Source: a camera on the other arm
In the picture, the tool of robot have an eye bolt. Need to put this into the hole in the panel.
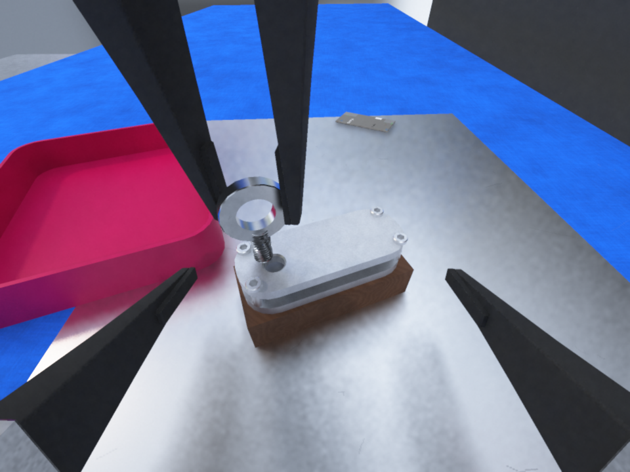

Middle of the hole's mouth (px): [274, 262]
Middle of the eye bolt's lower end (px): [263, 256]
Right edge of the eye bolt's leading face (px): [272, 254]
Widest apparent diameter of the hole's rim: 21 px
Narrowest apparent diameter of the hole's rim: 16 px
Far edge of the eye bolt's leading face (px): [262, 249]
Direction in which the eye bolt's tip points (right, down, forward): [-0.01, 0.69, 0.73]
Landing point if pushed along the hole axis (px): [264, 260]
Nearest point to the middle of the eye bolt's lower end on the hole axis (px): [273, 258]
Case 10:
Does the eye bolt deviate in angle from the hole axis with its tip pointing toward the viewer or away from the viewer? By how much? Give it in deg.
2 degrees away
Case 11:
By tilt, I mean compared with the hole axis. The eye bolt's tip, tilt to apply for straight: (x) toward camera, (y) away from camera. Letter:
x
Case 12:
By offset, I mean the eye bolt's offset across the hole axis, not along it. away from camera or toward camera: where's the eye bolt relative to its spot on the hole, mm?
away from camera, 2 mm
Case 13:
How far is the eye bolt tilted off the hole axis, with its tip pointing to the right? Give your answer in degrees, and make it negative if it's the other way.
-1
